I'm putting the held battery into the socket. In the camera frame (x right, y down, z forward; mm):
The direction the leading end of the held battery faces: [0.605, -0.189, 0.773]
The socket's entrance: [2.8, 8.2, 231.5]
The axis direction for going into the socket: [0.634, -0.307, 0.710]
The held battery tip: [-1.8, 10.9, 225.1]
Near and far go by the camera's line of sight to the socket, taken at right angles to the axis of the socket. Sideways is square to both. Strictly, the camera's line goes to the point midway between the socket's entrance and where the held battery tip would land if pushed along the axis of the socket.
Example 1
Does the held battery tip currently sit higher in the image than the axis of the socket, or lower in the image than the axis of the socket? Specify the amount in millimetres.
Lower, 0.4 mm

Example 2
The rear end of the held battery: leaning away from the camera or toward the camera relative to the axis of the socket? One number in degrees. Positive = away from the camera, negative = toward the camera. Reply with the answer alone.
-6

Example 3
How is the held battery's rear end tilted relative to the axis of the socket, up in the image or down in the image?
Up

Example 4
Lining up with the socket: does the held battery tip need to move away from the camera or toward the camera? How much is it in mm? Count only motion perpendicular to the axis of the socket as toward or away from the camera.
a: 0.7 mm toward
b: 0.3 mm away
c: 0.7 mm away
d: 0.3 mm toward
c
